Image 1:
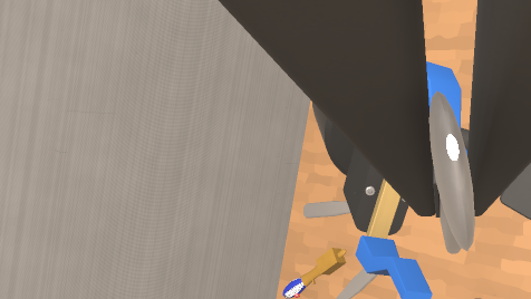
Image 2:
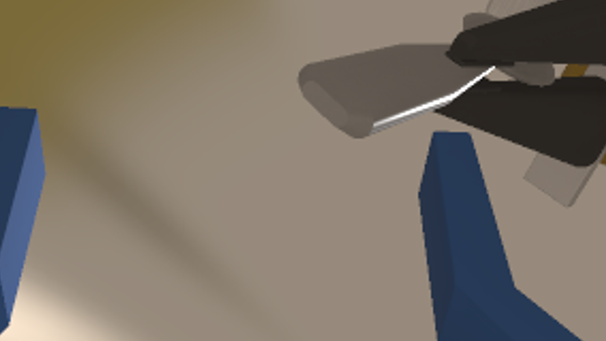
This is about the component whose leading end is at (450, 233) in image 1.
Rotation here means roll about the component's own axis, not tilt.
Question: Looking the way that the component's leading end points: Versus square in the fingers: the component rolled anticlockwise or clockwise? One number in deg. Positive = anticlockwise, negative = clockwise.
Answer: 11.7

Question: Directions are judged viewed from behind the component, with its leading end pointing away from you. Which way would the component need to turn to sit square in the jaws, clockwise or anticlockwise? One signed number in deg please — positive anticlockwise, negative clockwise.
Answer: -11.7

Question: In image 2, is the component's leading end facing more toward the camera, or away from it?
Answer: toward

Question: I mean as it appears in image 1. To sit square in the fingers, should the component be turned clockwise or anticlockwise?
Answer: clockwise
